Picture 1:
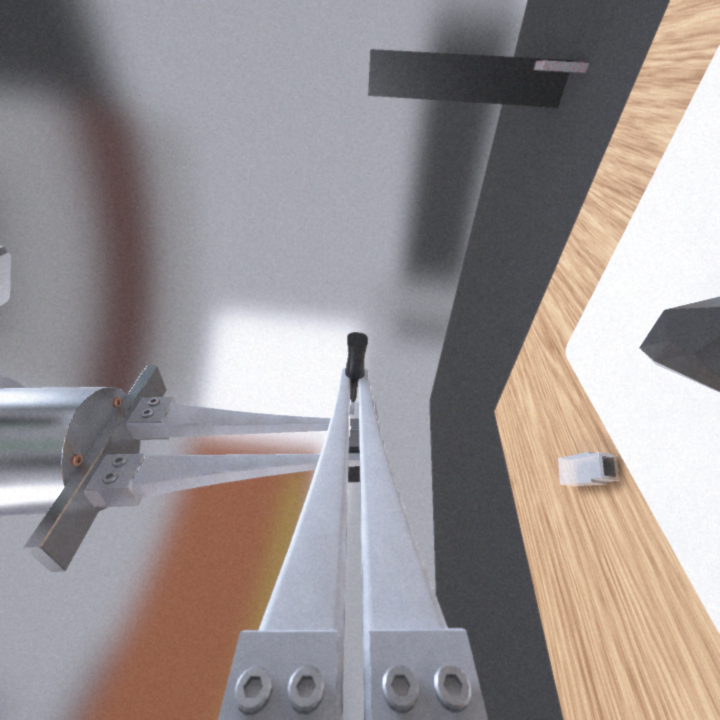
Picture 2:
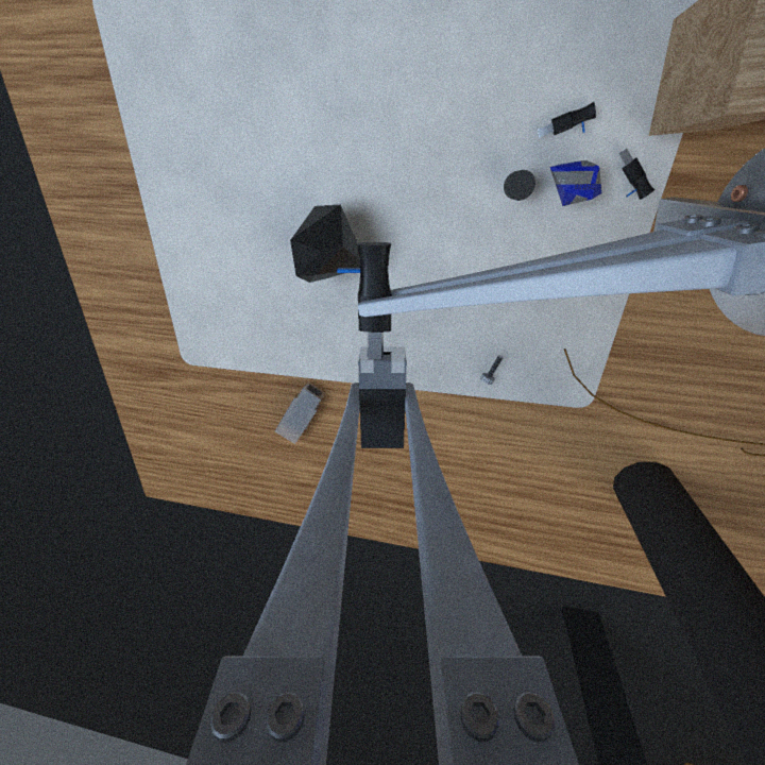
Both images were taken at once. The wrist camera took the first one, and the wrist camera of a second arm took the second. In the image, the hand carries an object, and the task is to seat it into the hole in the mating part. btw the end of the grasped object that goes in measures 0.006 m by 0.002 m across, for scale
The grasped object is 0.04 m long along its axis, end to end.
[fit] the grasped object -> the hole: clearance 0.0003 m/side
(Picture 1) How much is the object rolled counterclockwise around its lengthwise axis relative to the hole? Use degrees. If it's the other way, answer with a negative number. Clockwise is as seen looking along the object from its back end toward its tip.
-3
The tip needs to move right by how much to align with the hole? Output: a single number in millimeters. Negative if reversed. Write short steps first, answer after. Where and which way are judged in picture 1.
Tip at [351, 410], hole at [363, 414]
Gap along the axis ≈ 0.2 mm
Pushed straight in, it lands at [351, 410]
Its miss has a component of 11.7 px left
Scale that way ≈ 2.14 px/mm
Offset = 11.7 / 2.14 = 5.5 mm
Answer: +5.5
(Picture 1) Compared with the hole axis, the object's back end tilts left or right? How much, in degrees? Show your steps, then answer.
Tip at [351, 410]
30 mm back along its center line: [355, 359]
If it were straight, that would be at [354, 359]
The difference has a component of 1.6 px right
At about 2.39 px/mm, that's 1.6 / 2.39 = 0.7 mm
Its back end leans asin(0.7 / 30) = 1° that way, so its tip points left
Answer: right, 1°
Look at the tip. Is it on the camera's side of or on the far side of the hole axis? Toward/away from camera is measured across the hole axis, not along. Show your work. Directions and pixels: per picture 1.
Picture 1: tip at [351, 410], hole at [363, 414]
Picture 2: tip at [375, 358], hole at [382, 353]
Let g be the gap along the axis, d the offset away from picture 1's camera, and s the offset to the right in picture 1
s ≈ -5.5 mm
In picture 1 it looks 1.6 mm out along the axis: 0.7 g + 0.72 d + 0.02 s = 1.6
In picture 2 it looks -2.7 mm across the axis (right is positive): -0.99 d + 0.1 s = -2.7
Solving: g = 0.2 mm, d = 2.2 mm
Answer: far side
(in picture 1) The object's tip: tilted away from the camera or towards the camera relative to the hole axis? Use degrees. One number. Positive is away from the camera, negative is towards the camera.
0
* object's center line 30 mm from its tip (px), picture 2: [374, 275]
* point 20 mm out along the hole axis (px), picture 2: [382, 301]
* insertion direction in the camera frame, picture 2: [0.00, 0.88, 0.47]
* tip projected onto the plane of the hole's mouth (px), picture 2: [375, 359]
